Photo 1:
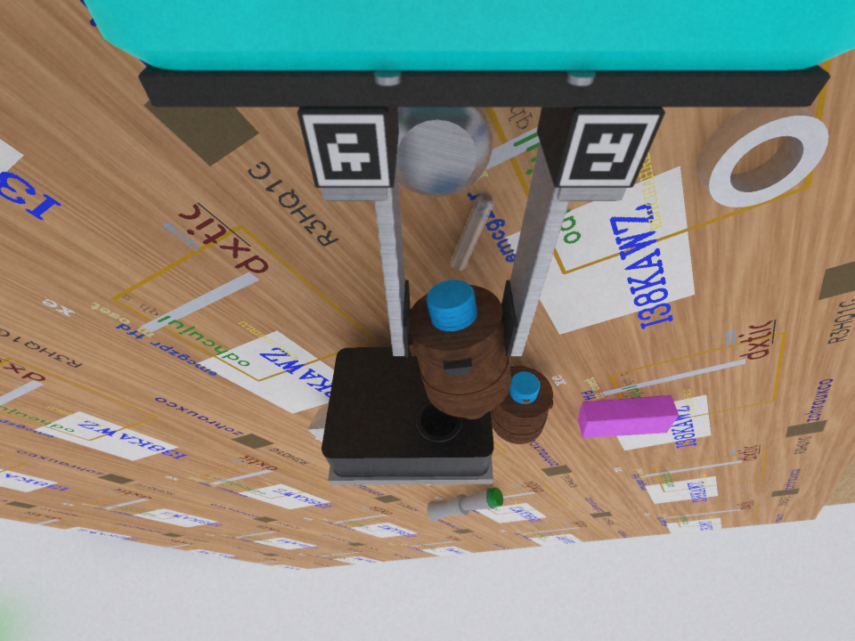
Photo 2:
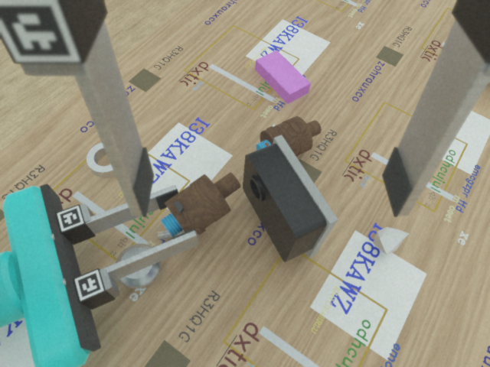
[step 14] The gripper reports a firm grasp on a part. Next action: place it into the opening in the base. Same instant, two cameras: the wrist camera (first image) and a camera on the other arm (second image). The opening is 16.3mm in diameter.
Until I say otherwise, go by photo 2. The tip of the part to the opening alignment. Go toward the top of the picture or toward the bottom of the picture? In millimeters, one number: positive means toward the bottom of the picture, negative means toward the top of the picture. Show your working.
Tip at (235, 179), opening at (254, 189)
Gap along the axis ≈ 8.9 mm
Pushed straight in, it lands at (245, 175)
Its miss has a component of 16.4 px toward the top of the picture
Scale that way ≈ 1.3 px/mm
Offset = 16.4 / 1.3 = 12.6 mm
=> 12.6

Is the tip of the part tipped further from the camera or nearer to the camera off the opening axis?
nearer

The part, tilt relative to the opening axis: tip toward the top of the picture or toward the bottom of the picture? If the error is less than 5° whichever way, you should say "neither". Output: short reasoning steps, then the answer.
Tip at (235, 179)
50 mm back along its center line: (182, 217)
If it were straight, that would be at (175, 204)
The difference has a component of 14.9 px toward the bottom of the picture
At about 1.34 px/mm, that's 14.9 / 1.34 = 11.1 mm
Its rear end leans asin(11.1 / 50) = 13° that way, so its tip points toward the top of the picture
=> up

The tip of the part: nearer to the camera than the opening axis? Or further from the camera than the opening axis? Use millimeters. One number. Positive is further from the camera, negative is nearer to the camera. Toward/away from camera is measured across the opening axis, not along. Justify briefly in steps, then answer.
Photo 2: tip at (235, 179), opening at (254, 189)
Photo 1: tip at (472, 406), opening at (438, 419)
Let g be the gap along the axis, d the offset away from photo 2's camera, and s the offset downward in photo 2
s ≈ -12.7 mm
In photo 2 it looks 10.7 mm out along the axis: 0.96 g + 0.27 d + 0.01 s = 10.7
In photo 1 it looks 5.4 mm out along the axis: 0.42 g + 0.82 d + 0.39 s = 5.4
Solving: g = 9.0 mm, d = 8.0 mm
=> 8.0
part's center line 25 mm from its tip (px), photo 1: (465, 368)
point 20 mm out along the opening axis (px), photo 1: (438, 398)
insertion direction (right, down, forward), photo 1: [0.02, 0.61, 0.79]
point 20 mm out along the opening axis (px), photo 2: (231, 199)
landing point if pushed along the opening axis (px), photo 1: (471, 415)

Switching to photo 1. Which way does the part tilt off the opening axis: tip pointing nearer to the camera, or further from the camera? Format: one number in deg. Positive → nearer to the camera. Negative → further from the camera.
8

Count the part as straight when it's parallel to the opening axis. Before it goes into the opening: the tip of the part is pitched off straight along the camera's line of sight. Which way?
Toward the lens
